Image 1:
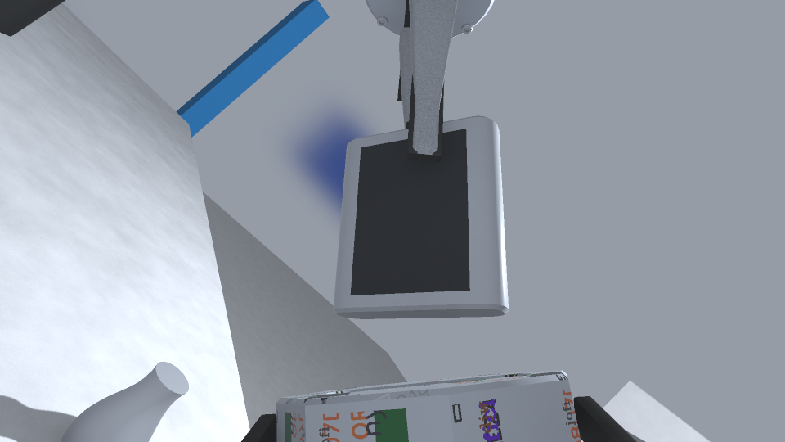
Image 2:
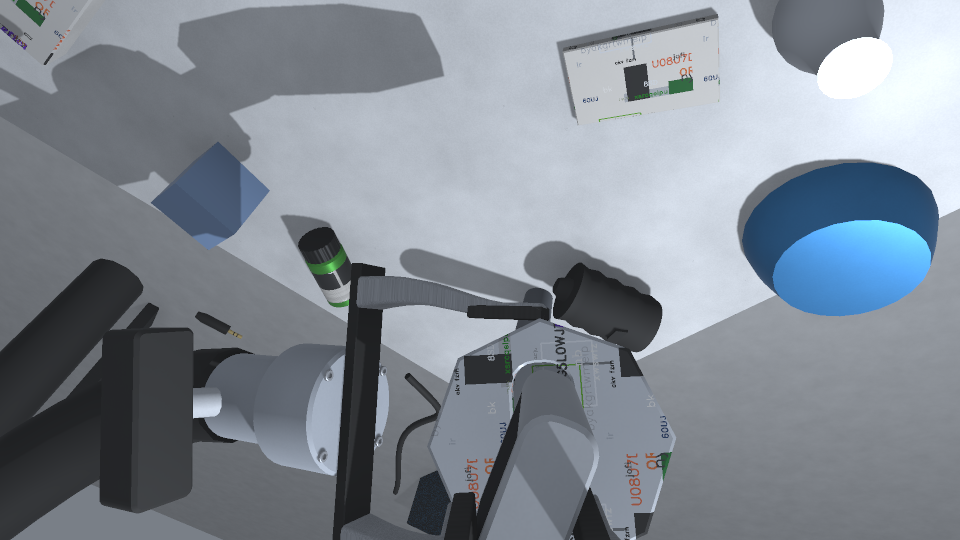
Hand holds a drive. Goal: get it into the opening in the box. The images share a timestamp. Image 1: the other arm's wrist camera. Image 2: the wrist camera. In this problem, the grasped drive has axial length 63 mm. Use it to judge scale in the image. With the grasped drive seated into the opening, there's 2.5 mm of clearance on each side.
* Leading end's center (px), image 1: [416, 314]
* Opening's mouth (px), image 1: [428, 383]
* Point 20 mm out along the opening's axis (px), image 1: [421, 318]
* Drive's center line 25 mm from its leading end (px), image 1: [418, 238]
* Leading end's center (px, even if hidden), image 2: [527, 451]
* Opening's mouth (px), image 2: [545, 446]
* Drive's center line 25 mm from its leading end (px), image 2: [526, 478]
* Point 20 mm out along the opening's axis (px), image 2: [545, 457]
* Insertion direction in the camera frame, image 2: [0.13, 0.15, 0.98]
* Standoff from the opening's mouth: 20.6 mm
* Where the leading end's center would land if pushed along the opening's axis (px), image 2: [529, 441]
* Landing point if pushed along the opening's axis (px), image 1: [424, 384]

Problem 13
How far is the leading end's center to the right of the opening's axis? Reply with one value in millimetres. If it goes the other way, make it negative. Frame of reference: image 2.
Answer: -5.9

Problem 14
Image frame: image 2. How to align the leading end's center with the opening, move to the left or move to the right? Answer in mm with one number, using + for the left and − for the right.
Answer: -5.9

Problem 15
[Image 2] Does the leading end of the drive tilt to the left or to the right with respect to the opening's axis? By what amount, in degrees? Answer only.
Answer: 1° left

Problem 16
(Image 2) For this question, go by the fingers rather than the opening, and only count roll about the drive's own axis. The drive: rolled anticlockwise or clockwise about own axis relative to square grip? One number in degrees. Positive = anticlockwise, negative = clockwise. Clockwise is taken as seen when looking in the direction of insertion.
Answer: -25

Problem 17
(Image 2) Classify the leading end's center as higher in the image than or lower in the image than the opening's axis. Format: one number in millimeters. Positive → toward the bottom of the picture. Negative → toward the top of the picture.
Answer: -1.8

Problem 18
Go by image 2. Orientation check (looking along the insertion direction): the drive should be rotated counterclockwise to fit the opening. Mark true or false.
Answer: True

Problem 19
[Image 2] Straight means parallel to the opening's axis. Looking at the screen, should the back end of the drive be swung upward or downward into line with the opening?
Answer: upward

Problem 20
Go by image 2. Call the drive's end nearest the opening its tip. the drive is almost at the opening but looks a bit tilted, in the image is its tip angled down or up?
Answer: its tip is angled up.

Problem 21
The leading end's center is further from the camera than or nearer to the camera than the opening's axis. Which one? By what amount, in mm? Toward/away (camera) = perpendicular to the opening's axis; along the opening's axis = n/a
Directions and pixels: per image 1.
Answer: 6.0 mm nearer

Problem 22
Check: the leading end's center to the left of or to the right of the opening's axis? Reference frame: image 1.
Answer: Left
